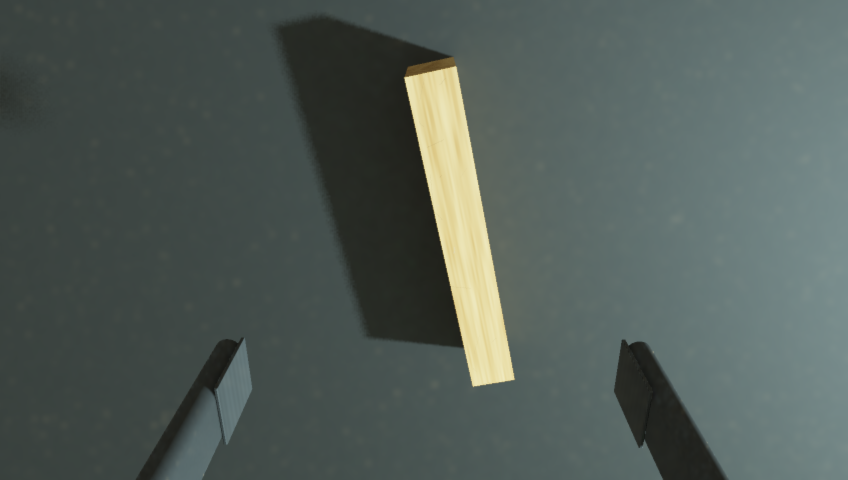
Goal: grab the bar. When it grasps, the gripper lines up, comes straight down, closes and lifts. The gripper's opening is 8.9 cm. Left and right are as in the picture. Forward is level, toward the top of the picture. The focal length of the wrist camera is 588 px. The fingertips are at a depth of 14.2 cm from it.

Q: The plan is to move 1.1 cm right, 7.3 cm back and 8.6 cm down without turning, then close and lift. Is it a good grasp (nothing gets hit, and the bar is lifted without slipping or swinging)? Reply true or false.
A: false
